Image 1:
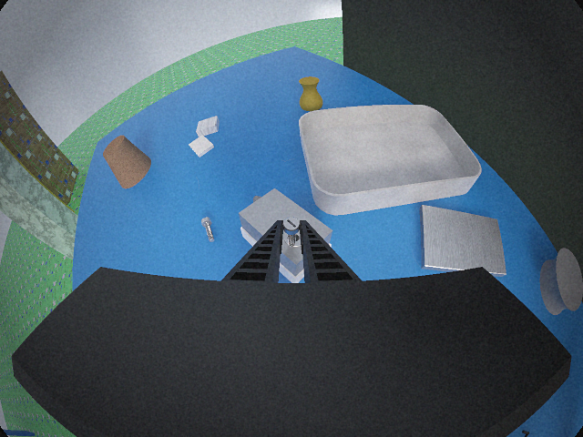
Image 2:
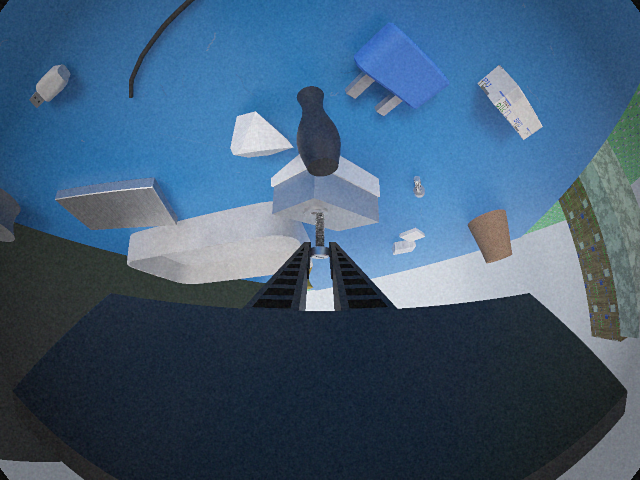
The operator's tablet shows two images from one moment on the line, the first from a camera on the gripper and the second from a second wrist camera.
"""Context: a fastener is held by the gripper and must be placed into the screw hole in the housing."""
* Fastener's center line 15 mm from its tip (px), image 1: (291, 233)
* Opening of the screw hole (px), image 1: (295, 237)
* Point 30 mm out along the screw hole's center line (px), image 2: (315, 257)
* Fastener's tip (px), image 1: (291, 243)
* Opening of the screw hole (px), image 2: (315, 213)
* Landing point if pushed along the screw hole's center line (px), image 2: (320, 210)

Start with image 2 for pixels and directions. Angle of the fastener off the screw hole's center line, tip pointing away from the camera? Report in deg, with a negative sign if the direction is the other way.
+5
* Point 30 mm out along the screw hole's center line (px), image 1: (295, 213)
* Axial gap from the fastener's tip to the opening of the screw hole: 2.3 mm
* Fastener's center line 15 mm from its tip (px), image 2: (320, 235)
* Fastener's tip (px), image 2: (320, 213)
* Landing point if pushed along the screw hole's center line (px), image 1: (291, 244)
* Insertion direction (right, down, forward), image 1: [-0.01, 0.62, 0.78]

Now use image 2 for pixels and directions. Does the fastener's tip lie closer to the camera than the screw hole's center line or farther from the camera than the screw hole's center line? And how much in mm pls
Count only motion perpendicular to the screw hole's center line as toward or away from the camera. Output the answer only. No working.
7.2 mm closer

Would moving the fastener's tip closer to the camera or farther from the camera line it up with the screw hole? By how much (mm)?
7.2 mm farther

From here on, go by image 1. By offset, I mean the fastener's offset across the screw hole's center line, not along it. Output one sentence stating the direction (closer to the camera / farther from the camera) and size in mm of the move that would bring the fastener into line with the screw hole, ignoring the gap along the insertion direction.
Move it 7.2 mm farther from the camera.

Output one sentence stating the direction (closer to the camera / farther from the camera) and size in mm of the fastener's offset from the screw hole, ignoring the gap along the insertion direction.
The fastener is 7.2 mm closer to the camera.
